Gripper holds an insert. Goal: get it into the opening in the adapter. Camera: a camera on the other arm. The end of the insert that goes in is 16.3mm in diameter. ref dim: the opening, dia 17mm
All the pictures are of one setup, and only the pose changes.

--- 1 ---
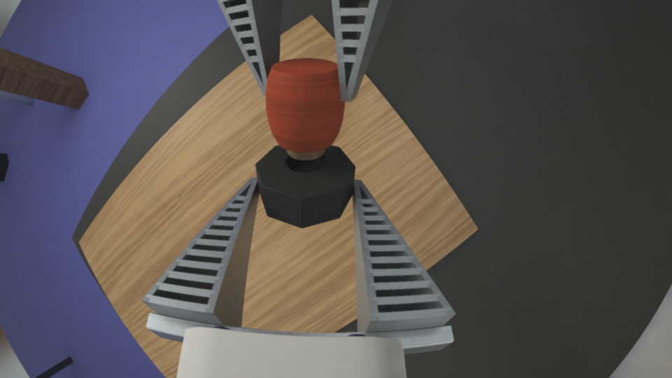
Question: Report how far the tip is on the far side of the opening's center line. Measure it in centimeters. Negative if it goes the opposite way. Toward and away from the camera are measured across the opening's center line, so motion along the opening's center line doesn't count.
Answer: +0.01

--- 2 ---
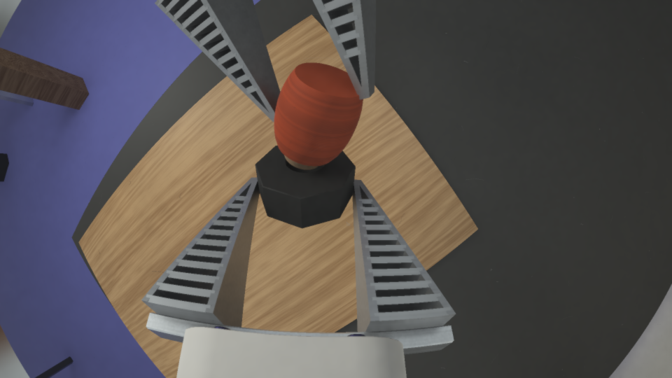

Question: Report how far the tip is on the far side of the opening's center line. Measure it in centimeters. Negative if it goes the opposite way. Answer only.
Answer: -0.35

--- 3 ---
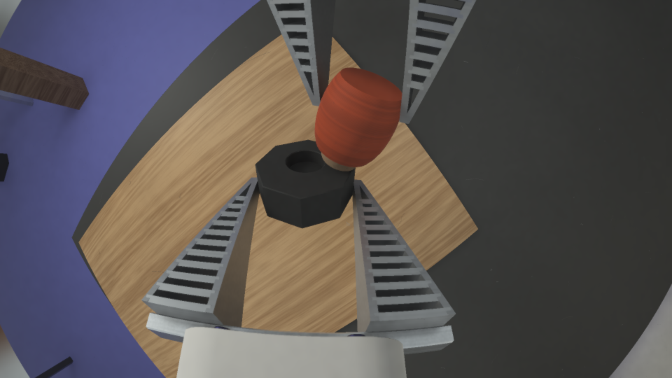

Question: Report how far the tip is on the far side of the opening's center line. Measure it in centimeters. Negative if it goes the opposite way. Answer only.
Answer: -0.14

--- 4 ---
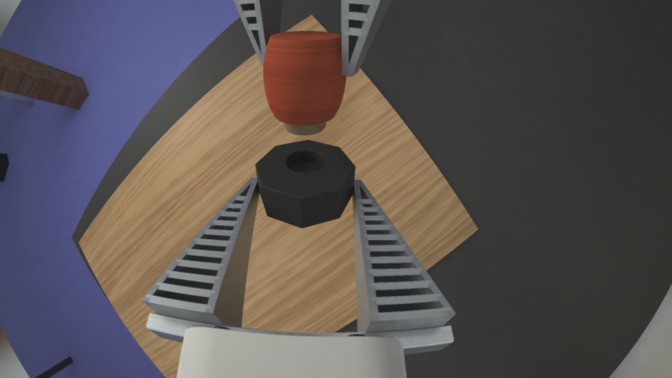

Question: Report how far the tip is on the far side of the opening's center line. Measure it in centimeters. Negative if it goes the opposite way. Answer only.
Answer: 0.00

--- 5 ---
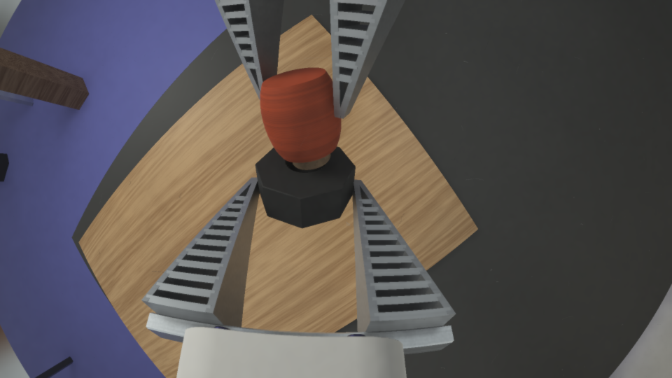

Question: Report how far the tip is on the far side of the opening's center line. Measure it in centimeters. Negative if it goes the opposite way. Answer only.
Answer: -0.15

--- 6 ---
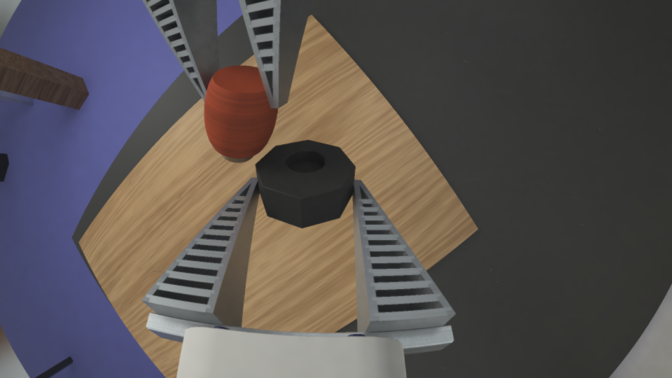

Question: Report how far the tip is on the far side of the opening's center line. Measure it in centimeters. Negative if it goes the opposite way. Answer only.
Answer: +1.08

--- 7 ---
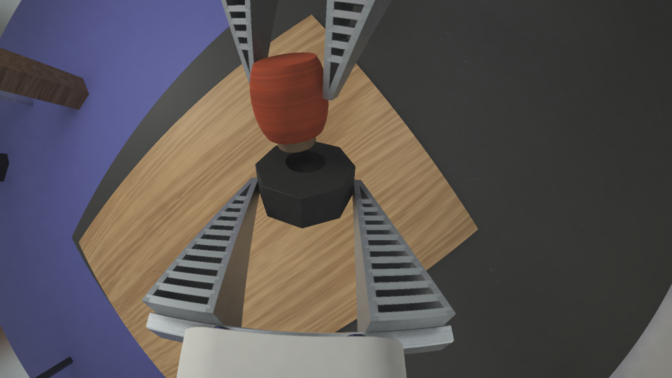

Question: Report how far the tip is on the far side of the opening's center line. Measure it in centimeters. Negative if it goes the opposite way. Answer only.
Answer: +0.32

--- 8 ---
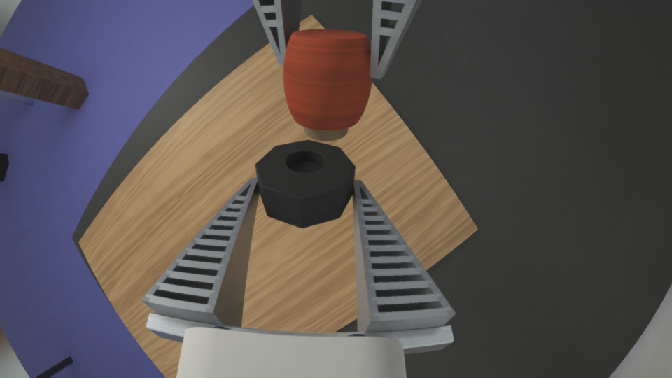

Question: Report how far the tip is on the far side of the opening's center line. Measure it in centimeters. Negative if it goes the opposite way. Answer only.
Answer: -0.70
